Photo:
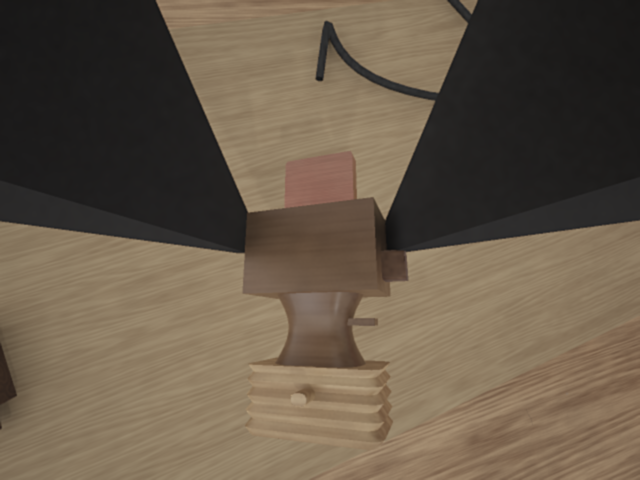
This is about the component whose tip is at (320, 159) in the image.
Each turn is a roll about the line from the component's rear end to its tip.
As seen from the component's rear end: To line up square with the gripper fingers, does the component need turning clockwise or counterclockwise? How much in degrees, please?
clockwise, 19.3°
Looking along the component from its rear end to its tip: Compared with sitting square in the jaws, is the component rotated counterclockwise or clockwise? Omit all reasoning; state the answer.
counterclockwise
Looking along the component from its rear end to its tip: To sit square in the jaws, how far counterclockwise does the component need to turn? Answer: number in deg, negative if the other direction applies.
-19.3
